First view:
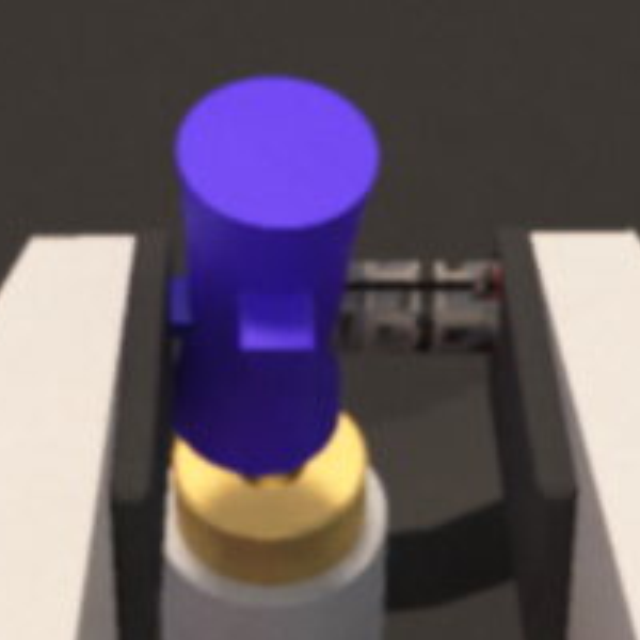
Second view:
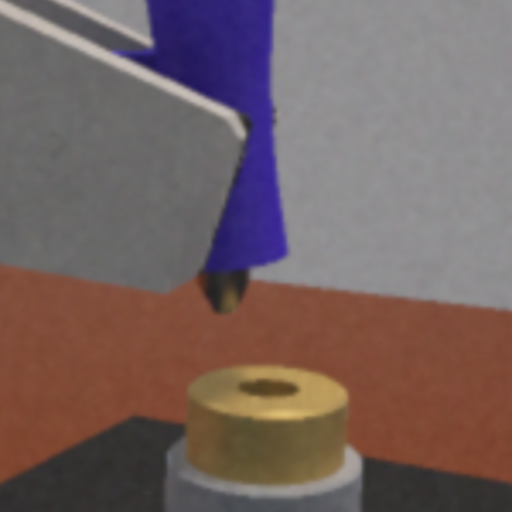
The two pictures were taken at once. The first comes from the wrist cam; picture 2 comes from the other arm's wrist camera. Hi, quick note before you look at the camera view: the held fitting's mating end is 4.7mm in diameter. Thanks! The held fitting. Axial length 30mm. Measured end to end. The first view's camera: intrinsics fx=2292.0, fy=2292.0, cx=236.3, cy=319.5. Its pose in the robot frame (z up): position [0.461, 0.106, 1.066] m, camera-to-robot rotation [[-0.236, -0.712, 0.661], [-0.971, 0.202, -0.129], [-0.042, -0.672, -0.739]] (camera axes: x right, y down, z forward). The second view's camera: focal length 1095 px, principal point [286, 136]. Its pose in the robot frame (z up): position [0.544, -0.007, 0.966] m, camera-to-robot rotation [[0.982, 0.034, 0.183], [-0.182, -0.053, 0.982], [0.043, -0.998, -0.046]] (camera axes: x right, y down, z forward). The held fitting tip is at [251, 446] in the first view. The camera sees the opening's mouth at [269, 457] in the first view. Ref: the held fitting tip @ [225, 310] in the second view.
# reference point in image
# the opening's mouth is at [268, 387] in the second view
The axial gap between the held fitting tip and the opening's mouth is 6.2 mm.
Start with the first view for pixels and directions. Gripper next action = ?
Swing the held fitting's tail end 4° left and 5° away from the camera, pivoting on its tip. Shift the held fitting 1.2 mm right and 4.1 mm away from the camera. Then guide it straight in.
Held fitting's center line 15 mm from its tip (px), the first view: [263, 309]
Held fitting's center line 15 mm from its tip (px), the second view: [217, 139]
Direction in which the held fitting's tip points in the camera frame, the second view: [0.04, 0.99, 0.13]
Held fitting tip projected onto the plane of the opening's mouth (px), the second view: [222, 380]
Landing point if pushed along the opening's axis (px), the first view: [252, 504]
